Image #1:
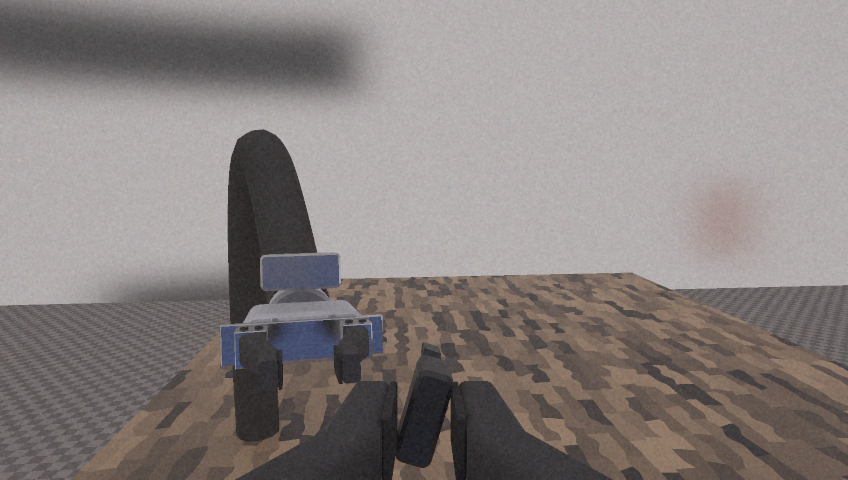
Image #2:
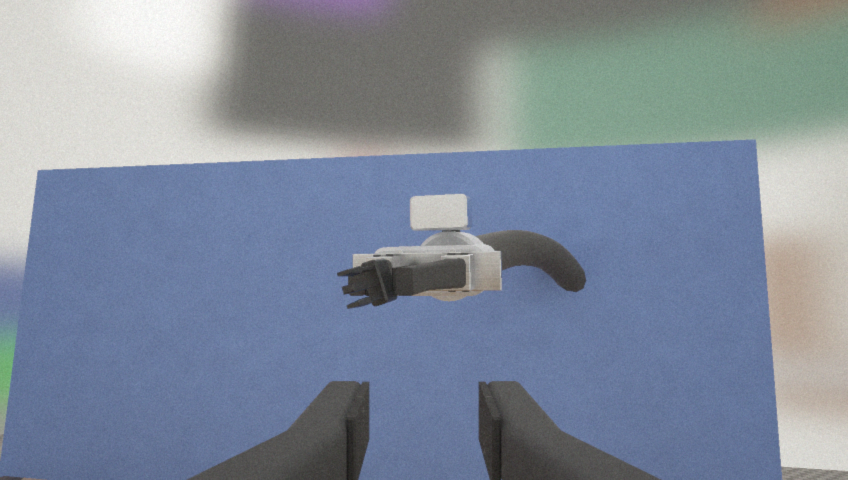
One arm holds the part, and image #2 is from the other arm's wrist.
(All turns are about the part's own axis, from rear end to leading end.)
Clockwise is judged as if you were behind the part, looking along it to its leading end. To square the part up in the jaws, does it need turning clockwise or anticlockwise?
Anticlockwise
